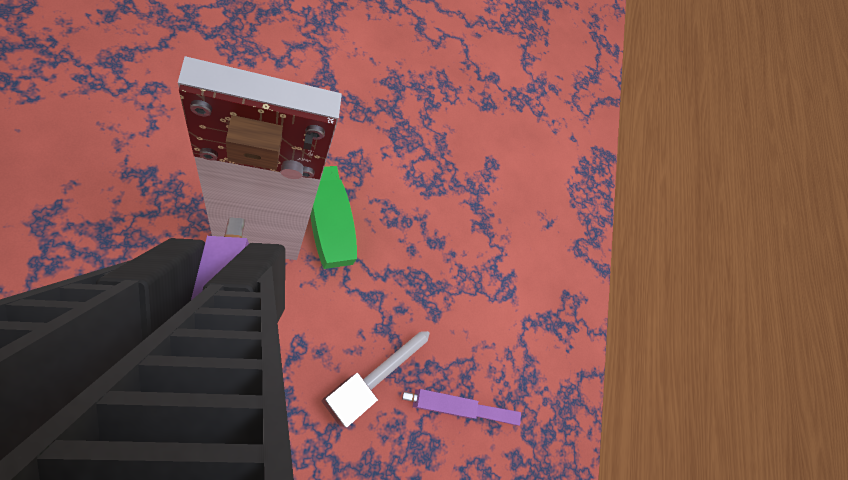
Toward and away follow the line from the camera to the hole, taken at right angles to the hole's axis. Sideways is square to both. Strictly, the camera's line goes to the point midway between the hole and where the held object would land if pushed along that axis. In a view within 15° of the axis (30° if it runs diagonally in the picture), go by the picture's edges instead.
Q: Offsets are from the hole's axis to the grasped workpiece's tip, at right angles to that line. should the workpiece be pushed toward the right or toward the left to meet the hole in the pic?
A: toward the right
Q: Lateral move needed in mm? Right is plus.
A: 1 mm
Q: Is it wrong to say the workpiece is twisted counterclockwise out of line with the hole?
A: No
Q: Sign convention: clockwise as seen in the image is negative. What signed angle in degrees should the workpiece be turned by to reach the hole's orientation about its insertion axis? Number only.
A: -11
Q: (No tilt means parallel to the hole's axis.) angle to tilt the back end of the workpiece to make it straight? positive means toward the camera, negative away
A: -9°
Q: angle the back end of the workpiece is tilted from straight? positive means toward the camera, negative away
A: +9°
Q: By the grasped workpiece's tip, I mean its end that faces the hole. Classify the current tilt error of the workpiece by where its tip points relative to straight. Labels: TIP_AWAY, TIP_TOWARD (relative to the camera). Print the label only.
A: TIP_AWAY
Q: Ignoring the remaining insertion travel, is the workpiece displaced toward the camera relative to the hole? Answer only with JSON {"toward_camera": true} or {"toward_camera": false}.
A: {"toward_camera": true}
